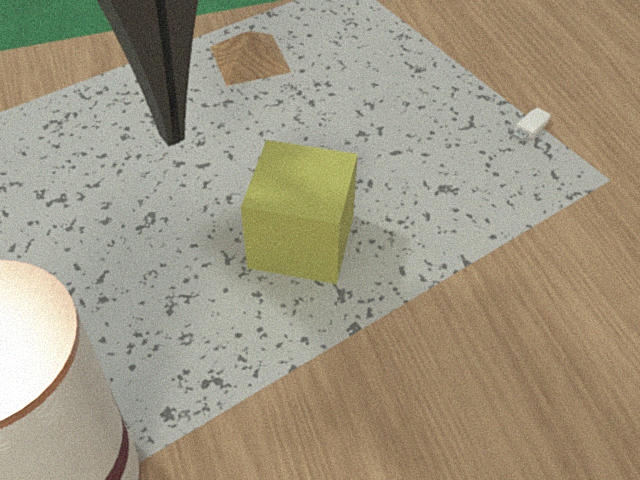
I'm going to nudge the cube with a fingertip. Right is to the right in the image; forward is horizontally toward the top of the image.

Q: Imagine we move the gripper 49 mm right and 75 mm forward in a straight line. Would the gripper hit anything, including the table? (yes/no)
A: no
